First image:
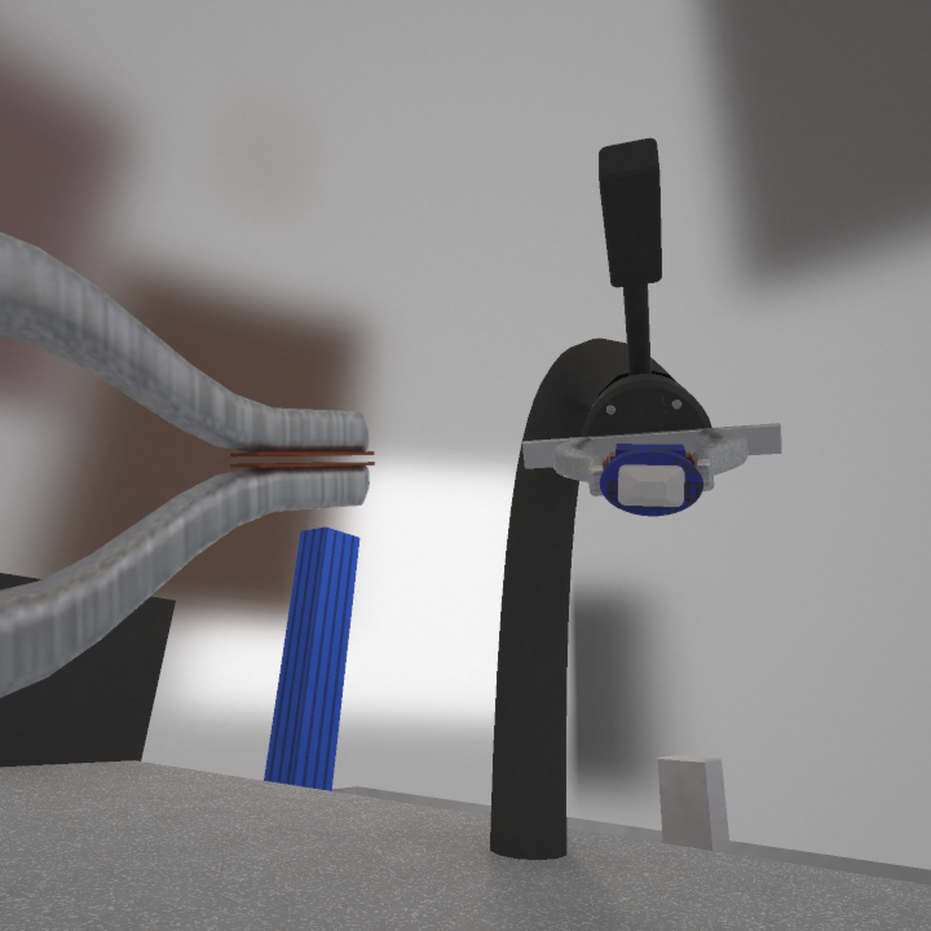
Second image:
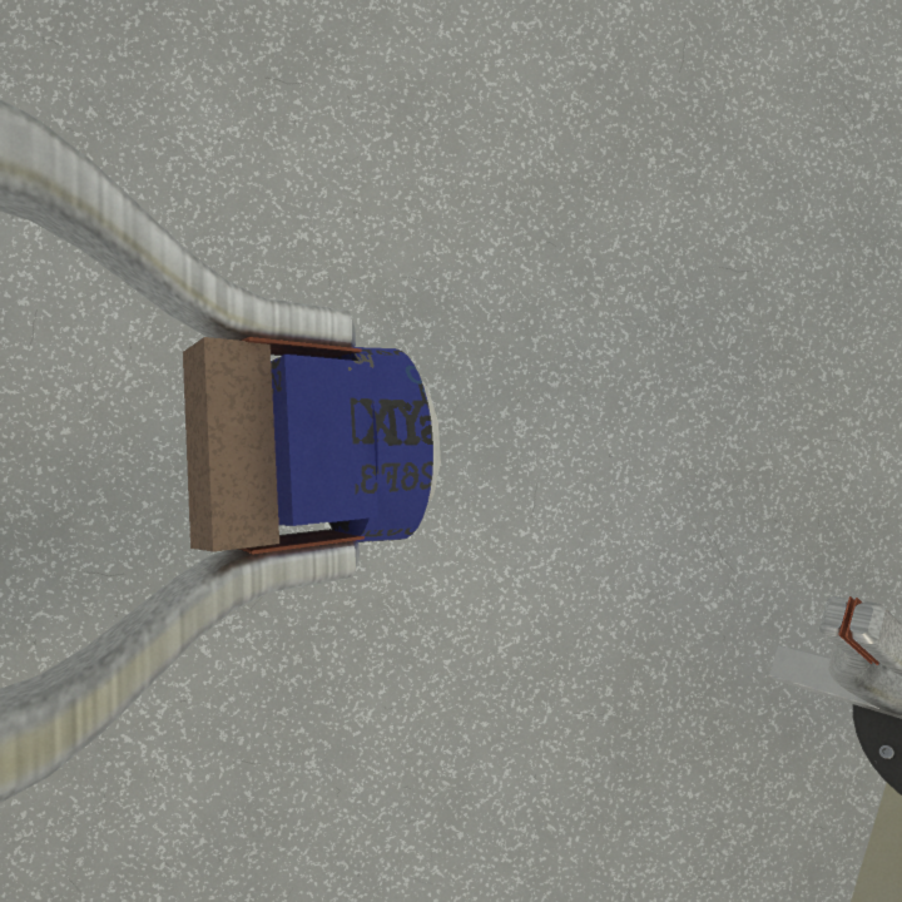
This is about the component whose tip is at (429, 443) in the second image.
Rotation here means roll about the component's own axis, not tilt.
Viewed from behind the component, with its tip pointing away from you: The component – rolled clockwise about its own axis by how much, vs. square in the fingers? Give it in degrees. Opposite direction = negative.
-4.5
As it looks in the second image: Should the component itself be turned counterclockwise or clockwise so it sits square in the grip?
clockwise
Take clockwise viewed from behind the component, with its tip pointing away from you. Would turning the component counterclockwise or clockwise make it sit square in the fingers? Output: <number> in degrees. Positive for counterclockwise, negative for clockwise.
-4.5
